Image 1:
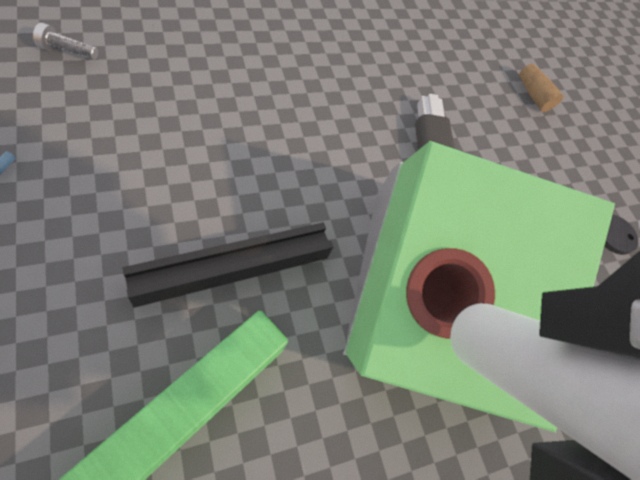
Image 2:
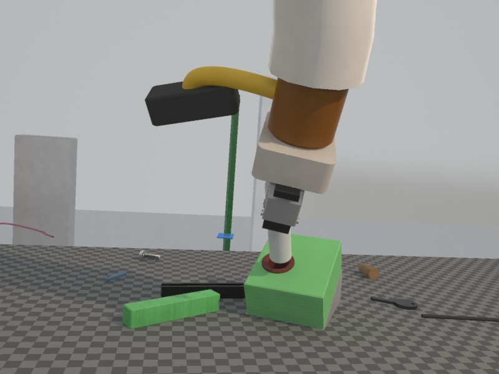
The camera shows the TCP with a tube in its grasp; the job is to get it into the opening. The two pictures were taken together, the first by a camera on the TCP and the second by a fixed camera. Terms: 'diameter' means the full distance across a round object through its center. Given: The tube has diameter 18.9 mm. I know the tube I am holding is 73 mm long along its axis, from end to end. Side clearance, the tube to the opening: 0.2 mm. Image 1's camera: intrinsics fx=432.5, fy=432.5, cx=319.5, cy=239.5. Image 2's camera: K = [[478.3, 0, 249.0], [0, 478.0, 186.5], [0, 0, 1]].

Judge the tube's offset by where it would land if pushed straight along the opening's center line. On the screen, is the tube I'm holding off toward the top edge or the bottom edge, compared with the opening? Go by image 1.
bottom
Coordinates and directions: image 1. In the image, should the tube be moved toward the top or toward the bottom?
Top
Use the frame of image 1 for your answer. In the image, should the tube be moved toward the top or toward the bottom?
Top
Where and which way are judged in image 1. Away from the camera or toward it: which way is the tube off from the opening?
away
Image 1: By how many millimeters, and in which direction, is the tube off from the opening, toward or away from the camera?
5.8 mm away from the camera
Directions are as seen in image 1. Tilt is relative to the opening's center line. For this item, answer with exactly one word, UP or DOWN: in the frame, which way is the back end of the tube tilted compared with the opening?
DOWN
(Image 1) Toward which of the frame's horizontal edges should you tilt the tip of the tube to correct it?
Toward the bottom edge
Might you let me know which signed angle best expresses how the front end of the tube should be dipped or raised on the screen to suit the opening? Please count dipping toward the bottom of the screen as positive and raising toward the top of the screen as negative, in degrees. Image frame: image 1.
+3.2°
